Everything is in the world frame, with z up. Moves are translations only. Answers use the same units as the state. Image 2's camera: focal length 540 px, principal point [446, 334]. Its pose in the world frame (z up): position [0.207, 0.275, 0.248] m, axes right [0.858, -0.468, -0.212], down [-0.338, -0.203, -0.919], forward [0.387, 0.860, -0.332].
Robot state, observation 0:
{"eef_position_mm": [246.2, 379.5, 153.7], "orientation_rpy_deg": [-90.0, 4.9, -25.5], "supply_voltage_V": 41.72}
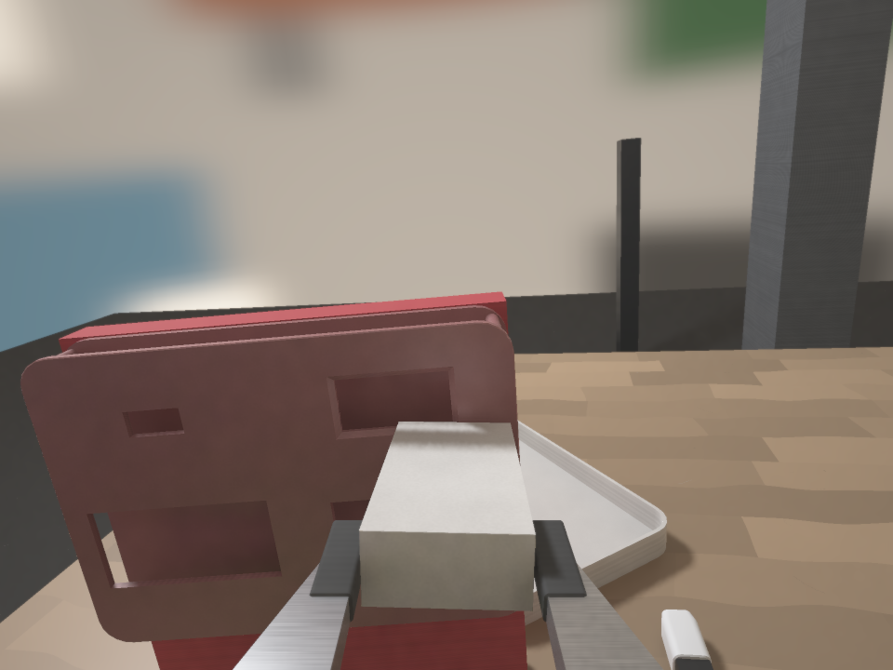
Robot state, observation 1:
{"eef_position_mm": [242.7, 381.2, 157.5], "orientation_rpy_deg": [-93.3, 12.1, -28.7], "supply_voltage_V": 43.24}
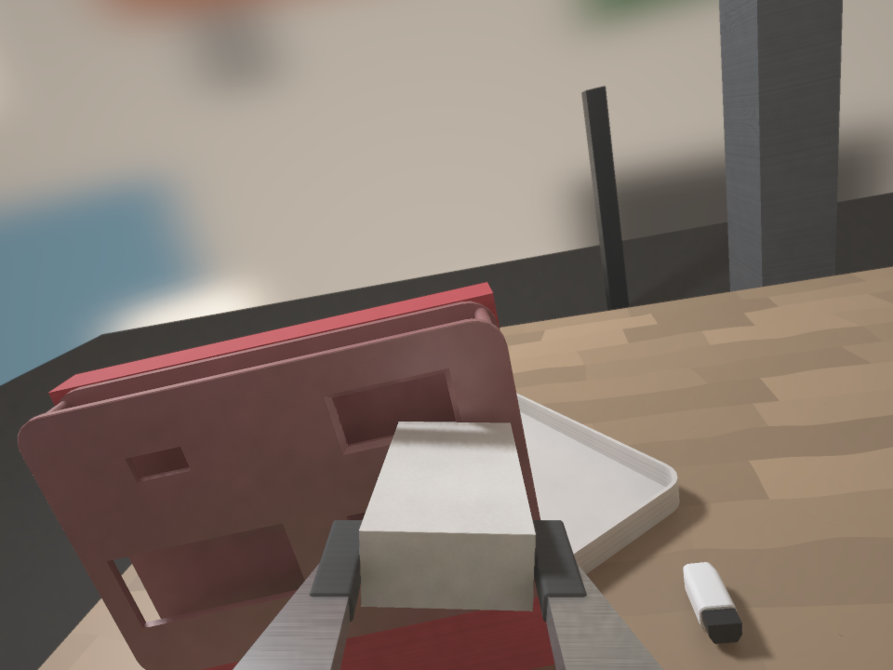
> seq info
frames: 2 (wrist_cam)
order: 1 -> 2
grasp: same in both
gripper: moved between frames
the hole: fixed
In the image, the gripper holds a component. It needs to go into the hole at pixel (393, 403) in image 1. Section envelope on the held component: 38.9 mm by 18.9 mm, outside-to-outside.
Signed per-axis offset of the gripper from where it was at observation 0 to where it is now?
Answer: [-3.5, 1.7, 3.8]
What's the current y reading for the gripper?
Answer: 381.2
